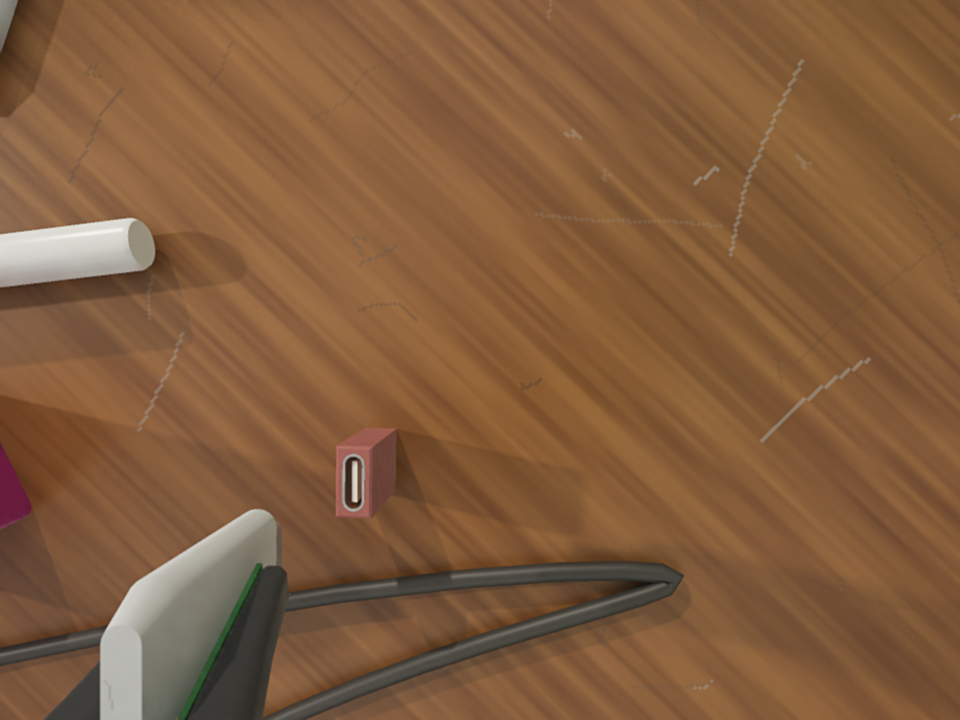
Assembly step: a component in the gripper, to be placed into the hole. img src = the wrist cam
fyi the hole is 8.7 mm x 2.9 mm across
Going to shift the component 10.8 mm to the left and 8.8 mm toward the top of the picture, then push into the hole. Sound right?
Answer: No. That move goes the wrong way. Swing the component's back end 4° to the left and 3° toward the bottom of the picture, pivoting on its leading end. Move the component 10.8 mm to the right and 8.8 mm toward the top of the picture. Then guide it straight in.
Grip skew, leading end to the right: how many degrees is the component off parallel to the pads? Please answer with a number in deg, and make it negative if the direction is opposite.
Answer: 1
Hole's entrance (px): x=353, y=482
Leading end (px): x=274, y=547
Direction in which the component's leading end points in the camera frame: [0.02, 0.00, 1.00]
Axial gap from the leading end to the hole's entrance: 6.5 mm
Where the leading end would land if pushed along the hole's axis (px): x=289, y=534
